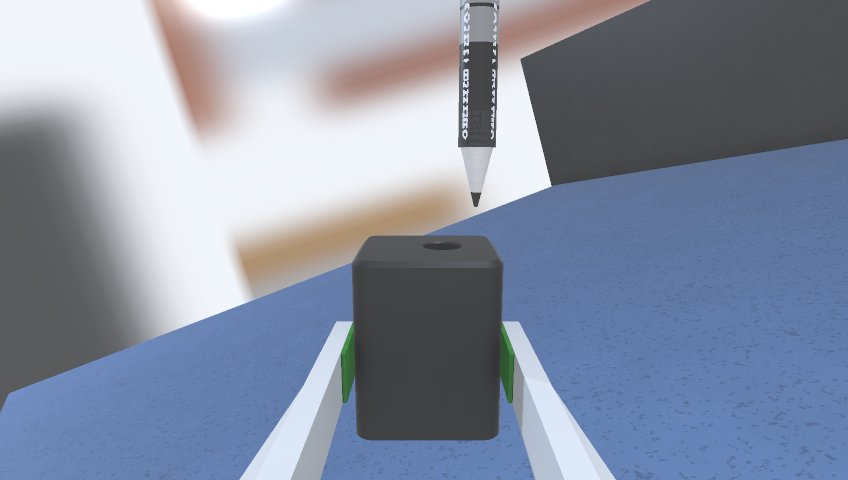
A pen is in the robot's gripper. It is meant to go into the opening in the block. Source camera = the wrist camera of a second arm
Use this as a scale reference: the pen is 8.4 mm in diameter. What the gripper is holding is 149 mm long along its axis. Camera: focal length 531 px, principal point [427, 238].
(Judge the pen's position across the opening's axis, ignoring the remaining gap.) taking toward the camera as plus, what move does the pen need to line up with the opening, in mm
-4.0 mm
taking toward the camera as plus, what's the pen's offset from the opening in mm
+4.0 mm
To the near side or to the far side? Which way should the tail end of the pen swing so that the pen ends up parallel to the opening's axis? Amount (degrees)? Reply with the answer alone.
Near side, 3°
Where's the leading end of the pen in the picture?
[475, 206]
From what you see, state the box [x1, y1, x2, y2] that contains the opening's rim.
[423, 241, 461, 249]
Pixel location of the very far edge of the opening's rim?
[442, 241]
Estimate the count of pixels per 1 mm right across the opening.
4.2
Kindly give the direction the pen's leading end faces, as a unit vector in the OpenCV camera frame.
[-0.01, 0.99, 0.15]
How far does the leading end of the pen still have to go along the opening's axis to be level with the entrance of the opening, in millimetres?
9.9 mm
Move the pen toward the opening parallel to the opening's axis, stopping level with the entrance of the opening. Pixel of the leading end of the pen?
[474, 249]
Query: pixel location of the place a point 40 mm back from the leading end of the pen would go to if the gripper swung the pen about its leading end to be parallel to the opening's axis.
[479, 18]
